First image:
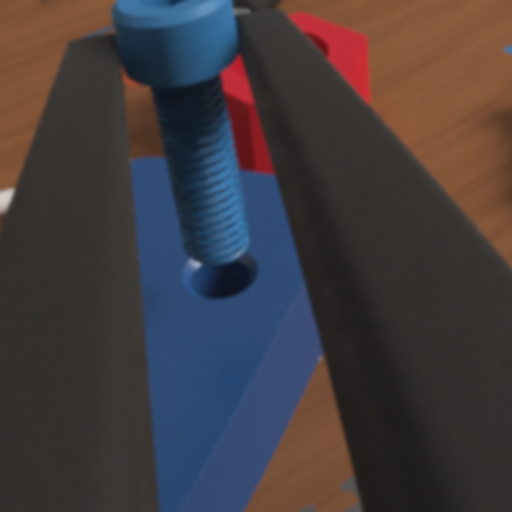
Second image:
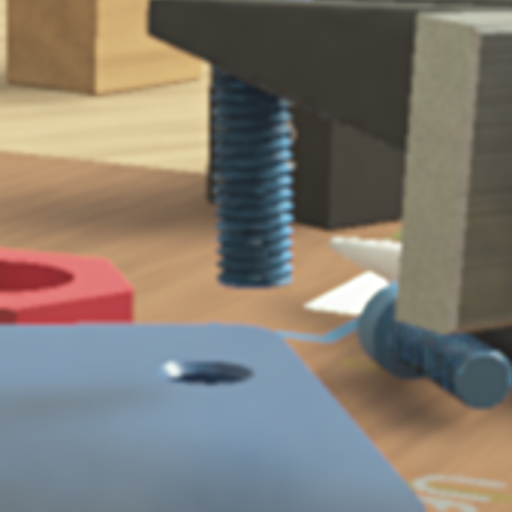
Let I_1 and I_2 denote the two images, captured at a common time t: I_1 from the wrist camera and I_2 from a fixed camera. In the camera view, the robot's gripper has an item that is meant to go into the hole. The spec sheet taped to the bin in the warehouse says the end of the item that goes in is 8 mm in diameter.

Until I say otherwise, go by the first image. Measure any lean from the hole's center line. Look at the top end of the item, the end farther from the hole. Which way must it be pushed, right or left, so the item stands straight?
Right

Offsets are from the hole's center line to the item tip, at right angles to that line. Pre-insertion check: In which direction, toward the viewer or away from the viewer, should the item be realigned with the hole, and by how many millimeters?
Away from the viewer, 7 mm

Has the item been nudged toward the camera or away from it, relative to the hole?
Toward it

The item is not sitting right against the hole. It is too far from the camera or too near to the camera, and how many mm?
Too near to the camera, by 7 mm.

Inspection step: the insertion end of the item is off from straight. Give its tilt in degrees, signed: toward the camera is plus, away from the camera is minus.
2°

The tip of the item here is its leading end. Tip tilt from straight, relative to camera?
2° toward the camera.
